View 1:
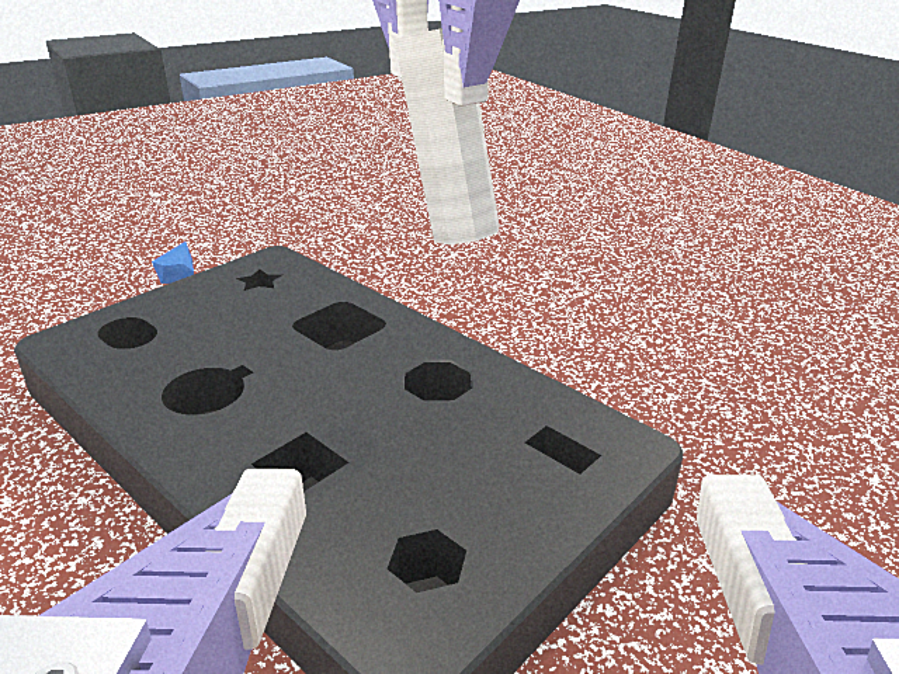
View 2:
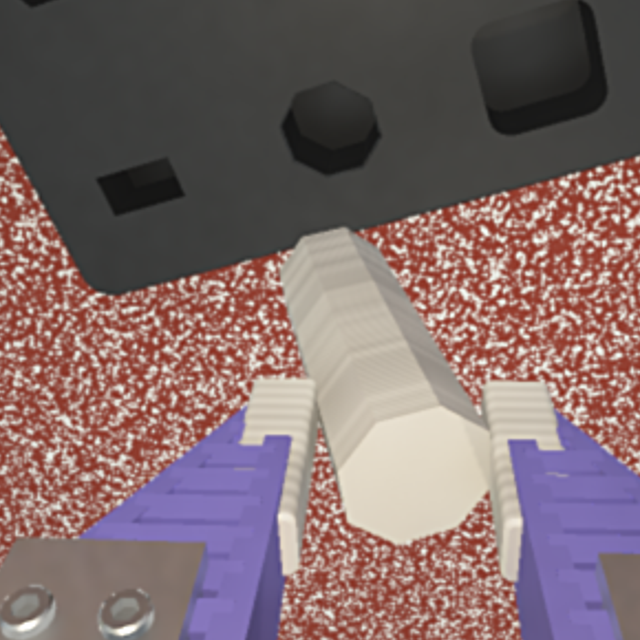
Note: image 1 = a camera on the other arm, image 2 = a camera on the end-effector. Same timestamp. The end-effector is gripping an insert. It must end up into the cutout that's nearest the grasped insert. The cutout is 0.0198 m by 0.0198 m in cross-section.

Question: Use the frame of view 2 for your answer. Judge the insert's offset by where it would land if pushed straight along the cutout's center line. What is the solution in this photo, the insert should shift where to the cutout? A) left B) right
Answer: A
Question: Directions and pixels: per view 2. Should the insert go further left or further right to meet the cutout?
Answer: left
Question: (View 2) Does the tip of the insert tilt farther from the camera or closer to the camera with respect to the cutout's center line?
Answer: Farther
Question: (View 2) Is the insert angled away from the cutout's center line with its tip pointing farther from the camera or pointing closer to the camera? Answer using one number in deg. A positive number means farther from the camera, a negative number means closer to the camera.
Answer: 7
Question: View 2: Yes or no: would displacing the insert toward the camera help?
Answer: Yes
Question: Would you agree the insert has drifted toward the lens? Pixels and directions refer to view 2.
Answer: No
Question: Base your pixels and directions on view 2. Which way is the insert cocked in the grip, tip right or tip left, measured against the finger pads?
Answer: Left
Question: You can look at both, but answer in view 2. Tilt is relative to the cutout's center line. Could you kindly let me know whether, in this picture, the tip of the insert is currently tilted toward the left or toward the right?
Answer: The tip is tilted toward the left.
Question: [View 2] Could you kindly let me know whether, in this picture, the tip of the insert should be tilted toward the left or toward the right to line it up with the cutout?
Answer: The tip should be tilted toward the right.
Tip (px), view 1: [467, 234]
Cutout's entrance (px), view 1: [437, 379]
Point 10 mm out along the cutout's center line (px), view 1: [438, 351]
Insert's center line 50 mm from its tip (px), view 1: [432, 43]
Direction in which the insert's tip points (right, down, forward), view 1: [0.18, 0.91, 0.37]
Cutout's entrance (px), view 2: [330, 131]
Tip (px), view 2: [332, 278]
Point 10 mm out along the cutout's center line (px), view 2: [327, 148]
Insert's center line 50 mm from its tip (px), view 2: [411, 461]
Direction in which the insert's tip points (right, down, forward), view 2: [-0.20, -0.38, 0.90]
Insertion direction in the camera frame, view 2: [0.05, -0.46, 0.88]
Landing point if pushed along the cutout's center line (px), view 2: [345, 177]
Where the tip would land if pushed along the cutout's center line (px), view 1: [463, 364]
